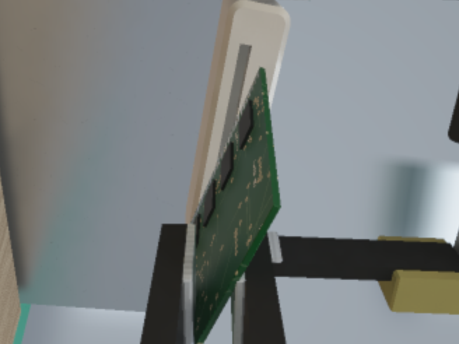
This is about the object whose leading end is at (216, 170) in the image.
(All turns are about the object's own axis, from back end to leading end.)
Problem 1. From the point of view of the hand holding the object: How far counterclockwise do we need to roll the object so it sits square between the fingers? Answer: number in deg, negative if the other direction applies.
20
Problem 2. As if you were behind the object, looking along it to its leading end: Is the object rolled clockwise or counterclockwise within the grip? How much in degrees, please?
clockwise, 20 degrees
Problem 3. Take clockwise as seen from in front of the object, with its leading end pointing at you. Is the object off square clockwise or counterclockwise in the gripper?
counterclockwise
